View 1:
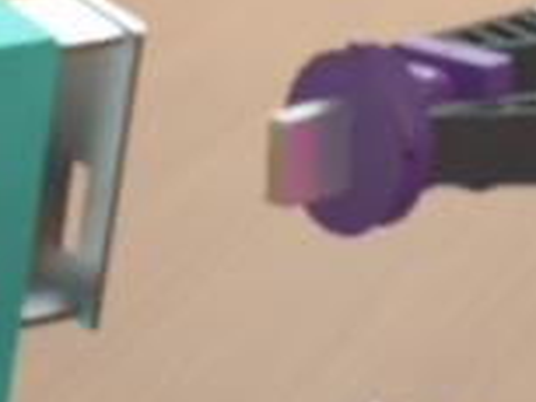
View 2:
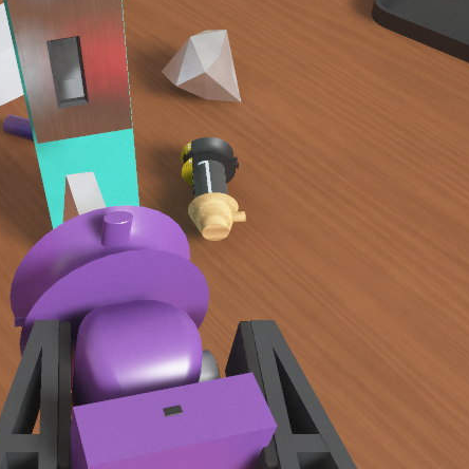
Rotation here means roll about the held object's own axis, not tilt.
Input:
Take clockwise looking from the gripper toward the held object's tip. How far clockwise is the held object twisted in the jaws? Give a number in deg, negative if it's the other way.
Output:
3
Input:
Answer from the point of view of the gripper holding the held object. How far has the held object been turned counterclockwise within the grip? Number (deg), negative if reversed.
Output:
-3
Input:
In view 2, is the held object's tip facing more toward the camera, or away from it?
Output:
away
